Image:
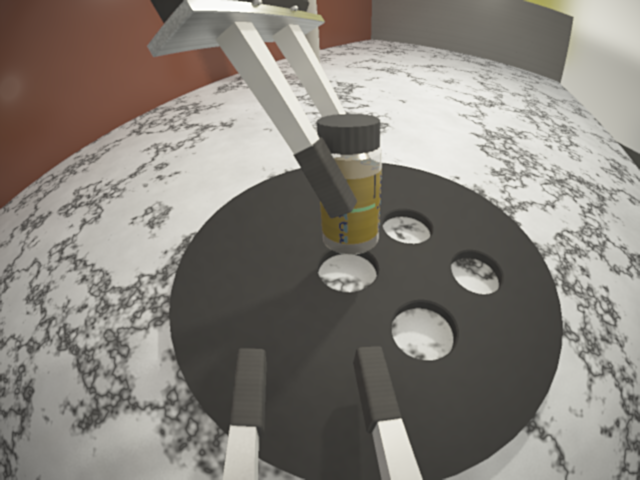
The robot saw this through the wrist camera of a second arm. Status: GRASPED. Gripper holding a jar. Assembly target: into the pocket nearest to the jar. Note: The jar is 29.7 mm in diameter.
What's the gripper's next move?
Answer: Tilt the jar's top 3° right and 8° to the near side, pivoting on its lower end. Shift the jar 3.1 mm to the near side. Then guide it straight in.
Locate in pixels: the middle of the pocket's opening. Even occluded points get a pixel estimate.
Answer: [347, 266]
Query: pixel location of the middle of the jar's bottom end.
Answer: [350, 240]
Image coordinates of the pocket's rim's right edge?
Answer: [377, 268]
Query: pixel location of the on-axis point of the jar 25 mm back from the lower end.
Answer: [350, 198]
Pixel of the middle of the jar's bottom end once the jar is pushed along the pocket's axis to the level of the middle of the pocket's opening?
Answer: [349, 263]
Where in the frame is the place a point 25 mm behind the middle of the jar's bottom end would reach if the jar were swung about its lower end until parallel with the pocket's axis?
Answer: [352, 202]
